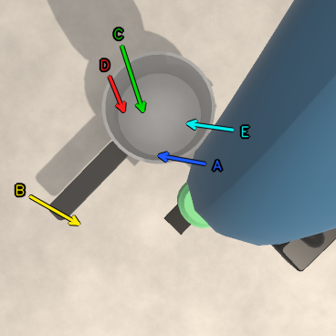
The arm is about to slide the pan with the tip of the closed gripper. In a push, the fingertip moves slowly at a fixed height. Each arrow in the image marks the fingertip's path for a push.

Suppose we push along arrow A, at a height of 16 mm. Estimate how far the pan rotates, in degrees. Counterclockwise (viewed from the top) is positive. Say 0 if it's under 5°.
-15
